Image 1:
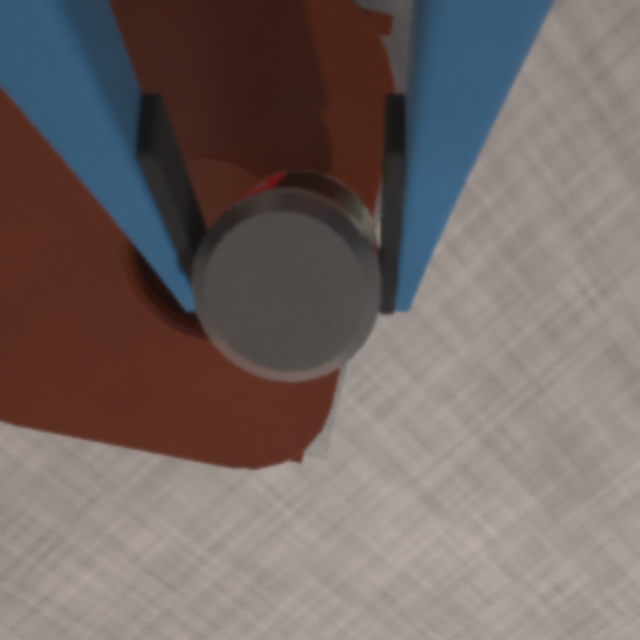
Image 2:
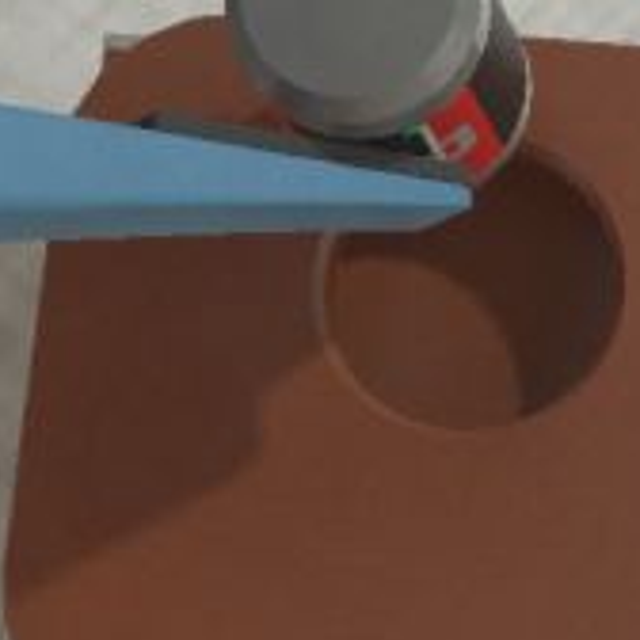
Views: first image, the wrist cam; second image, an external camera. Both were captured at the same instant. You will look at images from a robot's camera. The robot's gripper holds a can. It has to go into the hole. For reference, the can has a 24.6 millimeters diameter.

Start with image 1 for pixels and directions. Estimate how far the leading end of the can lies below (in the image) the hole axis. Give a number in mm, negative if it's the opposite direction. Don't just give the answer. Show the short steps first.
Leading end at (303, 248), hole at (210, 251)
Gap along the axis ≈ 9.5 mm
Pushed straight in, it lands at (307, 238)
Its miss has a component of 13.4 px up in the image
Scale that way ≈ 5.84 px/mm
Offset = 13.4 / 5.84 = 2.3 mm
Answer: -2.3
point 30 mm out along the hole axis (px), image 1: (173, 291)
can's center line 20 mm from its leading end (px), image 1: (293, 275)
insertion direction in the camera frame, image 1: [0.01, -0.45, 0.89]
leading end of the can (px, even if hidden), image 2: (413, 98)
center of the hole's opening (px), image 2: (468, 284)
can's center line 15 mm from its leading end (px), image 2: (384, 50)
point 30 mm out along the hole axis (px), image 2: (413, 199)
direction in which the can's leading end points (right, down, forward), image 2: [0.04, 0.15, 0.99]
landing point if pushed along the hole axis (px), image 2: (430, 126)
